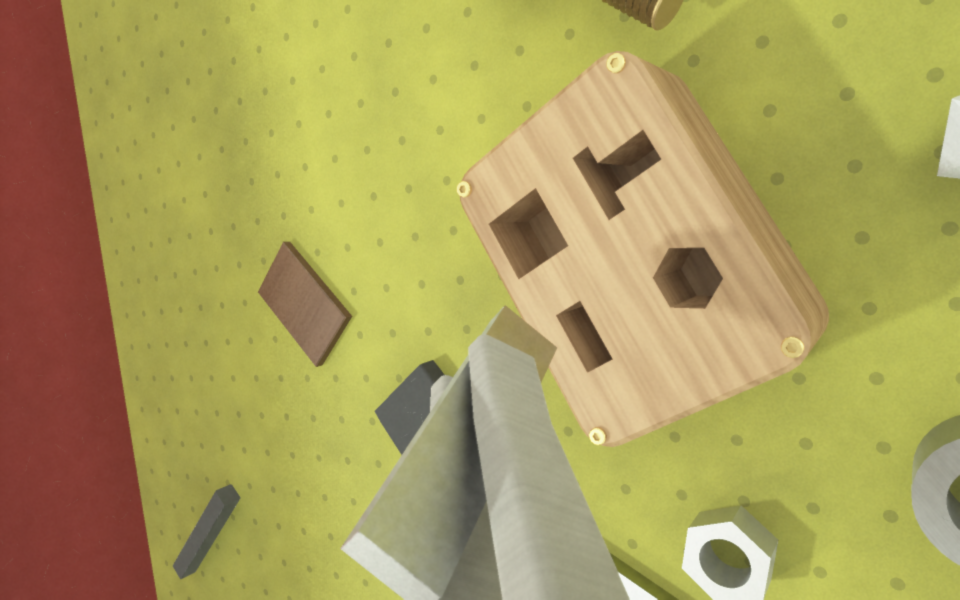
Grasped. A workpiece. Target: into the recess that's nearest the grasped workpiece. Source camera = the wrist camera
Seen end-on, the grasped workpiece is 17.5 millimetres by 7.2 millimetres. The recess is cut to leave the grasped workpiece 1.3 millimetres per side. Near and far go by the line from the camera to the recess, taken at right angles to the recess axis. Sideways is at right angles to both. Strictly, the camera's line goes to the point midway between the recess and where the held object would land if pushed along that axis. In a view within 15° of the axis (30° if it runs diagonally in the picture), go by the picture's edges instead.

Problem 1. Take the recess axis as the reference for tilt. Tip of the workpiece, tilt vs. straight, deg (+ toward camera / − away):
-2°
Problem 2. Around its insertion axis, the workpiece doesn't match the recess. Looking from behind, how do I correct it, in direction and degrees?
Clockwise by 12°
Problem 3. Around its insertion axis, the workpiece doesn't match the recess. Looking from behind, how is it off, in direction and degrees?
Counter-clockwise by 12°
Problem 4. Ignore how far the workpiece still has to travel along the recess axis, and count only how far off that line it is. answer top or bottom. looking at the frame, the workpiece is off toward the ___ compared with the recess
top
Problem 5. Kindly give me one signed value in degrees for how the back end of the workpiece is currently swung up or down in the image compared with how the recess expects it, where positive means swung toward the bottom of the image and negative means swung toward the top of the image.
+23°
